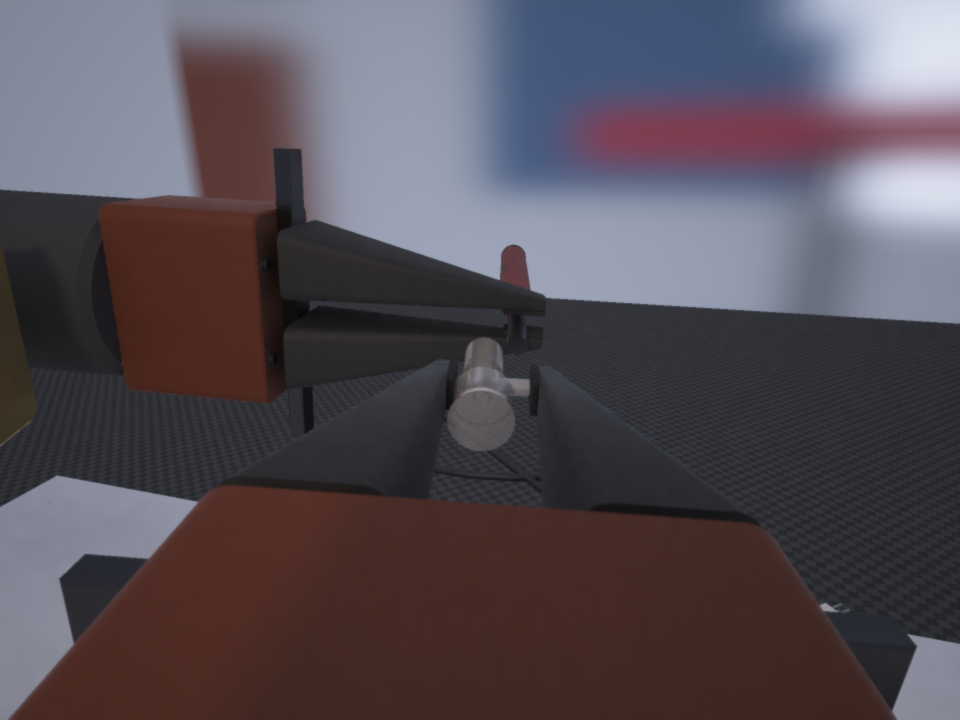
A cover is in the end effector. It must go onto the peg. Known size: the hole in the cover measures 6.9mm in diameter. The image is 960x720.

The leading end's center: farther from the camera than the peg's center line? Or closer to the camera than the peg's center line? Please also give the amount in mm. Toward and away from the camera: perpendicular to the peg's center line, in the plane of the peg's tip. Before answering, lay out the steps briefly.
Leading end at (484, 354), peg at (517, 345)
Gap along the axis ≈ 1.5 mm
Pushed straight on, it lands at (484, 352)
Its miss has a component of 8.2 px farther from the camera
Scale that way ≈ 3.02 px/mm
Offset = 8.2 / 3.02 = 2.7 mm
=> Farther, 2.7 mm
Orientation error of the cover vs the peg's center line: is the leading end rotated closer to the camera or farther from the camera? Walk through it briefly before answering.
If it were straight, the cover would be seen about 20° from end-on
It's seen about 21° from end-on
Its back end leans 21 - 20 = 1° farther from the camera, so its leading end points closer to the camera
=> Closer
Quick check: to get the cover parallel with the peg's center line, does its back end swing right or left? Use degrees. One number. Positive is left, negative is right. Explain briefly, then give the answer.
Leading end at (484, 354)
30 mm back along its center line: (482, 395)
If it were straight, that would be at (479, 392)
The difference has a component of 2.6 px right
At about 3.77 px/mm, that's 2.6 / 3.77 = 0.7 mm
Its back end leans asin(0.7 / 30) = 1° that way, so its leading end points left
=> +1
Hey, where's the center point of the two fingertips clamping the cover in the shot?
(493, 376)
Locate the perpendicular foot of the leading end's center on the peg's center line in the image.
(517, 347)
